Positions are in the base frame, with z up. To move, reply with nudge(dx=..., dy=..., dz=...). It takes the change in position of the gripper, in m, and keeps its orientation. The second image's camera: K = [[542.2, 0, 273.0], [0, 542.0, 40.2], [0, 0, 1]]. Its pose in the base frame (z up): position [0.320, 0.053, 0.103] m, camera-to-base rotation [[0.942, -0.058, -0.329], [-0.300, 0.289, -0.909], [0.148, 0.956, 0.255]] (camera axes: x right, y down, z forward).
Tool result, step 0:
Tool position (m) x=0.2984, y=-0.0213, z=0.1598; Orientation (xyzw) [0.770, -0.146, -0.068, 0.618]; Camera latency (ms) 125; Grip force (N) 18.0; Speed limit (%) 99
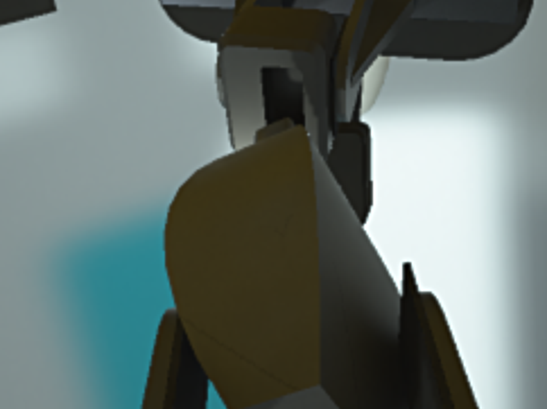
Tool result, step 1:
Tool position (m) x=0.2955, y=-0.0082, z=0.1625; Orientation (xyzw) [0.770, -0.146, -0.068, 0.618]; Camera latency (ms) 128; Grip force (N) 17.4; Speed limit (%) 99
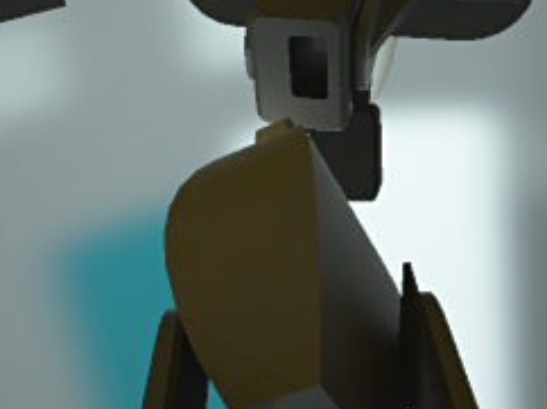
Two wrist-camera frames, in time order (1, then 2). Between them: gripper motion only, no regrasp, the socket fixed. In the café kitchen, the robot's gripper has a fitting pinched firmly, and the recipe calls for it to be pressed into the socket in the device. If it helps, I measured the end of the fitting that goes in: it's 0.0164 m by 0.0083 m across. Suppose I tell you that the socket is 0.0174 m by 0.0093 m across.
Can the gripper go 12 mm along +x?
nudge(dx=0.0120, dy=0.0000, dz=0.0000)
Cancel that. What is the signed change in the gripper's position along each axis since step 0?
x=-0.0029, y=0.0131, z=0.0027
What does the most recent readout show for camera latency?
128 ms
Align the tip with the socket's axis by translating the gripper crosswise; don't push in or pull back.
nudge(dx=0.0007, dy=0.0013, dz=-0.0062)
